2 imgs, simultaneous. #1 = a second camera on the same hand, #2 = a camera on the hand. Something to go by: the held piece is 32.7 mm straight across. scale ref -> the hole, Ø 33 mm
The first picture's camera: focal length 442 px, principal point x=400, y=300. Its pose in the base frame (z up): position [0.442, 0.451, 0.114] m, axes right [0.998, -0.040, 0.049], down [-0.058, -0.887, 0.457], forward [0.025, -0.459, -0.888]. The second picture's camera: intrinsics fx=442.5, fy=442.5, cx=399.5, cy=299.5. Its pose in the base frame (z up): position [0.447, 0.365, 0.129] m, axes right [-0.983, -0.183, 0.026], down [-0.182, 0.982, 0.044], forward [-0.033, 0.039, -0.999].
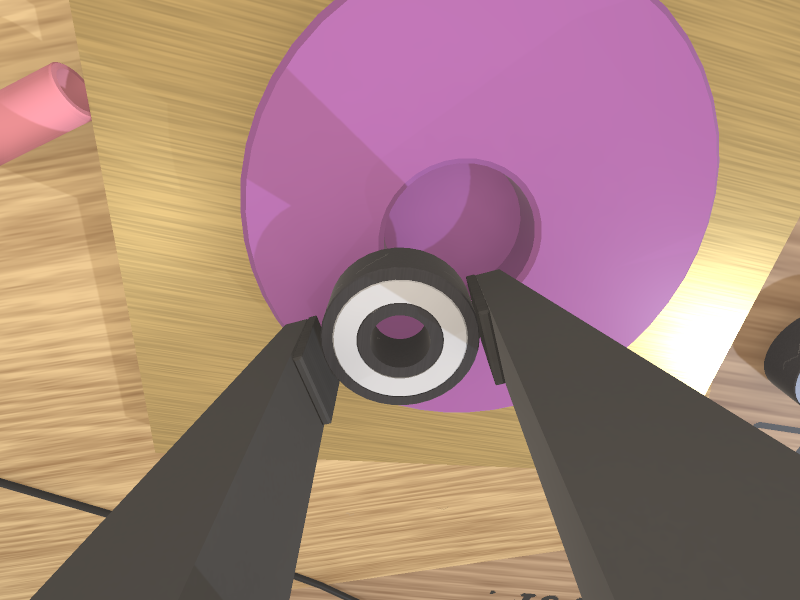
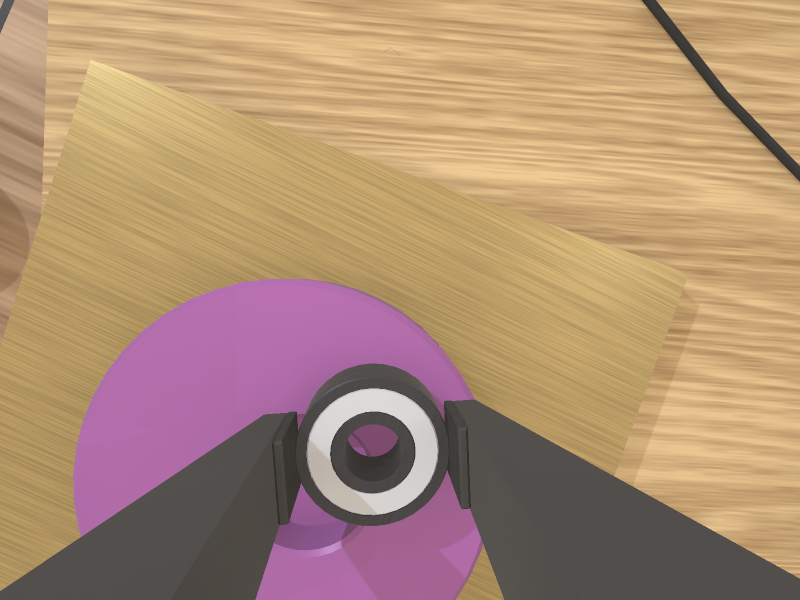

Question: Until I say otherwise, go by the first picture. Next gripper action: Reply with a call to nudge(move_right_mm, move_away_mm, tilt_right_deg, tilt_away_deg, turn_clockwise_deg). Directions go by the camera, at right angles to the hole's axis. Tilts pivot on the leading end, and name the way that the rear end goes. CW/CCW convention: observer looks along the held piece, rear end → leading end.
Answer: nudge(17.0, -13.0, 2, 3, 0)
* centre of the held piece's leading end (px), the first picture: x=400, y=315
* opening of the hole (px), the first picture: x=460, y=242
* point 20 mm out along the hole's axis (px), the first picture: x=479, y=282
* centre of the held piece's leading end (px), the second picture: x=372, y=431
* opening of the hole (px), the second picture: x=304, y=486
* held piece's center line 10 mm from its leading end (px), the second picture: x=373, y=449
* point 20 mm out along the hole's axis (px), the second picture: x=284, y=534
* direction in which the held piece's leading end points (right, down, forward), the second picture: [-0.06, -0.09, 0.99]
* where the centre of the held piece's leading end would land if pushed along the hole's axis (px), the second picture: x=373, y=429
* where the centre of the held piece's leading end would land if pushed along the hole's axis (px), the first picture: x=399, y=313
